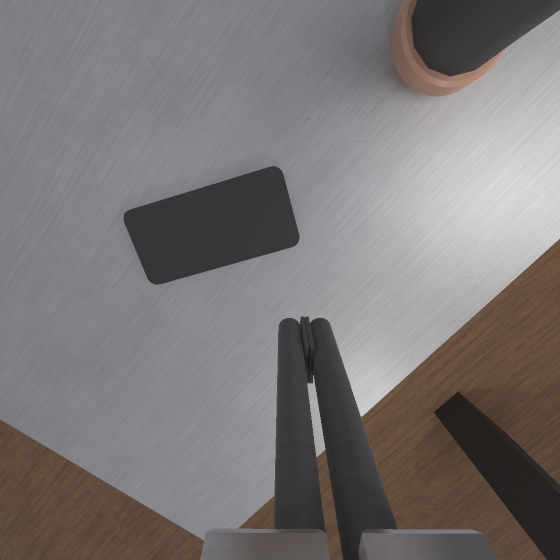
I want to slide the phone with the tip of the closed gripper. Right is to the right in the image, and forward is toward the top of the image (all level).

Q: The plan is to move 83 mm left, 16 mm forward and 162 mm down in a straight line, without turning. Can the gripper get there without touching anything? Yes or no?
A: No
